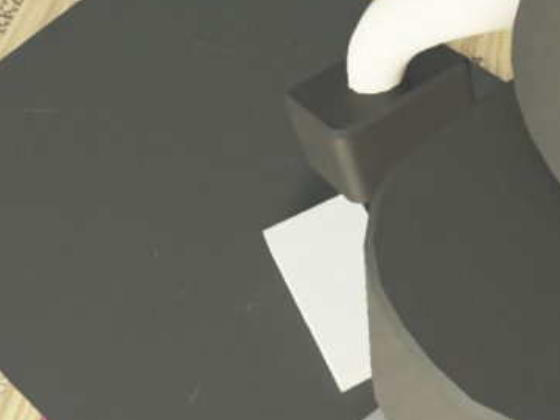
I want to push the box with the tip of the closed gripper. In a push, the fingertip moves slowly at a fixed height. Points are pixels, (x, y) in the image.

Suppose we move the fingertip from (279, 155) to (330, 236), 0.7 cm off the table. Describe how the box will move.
It slides along with almost no turn.
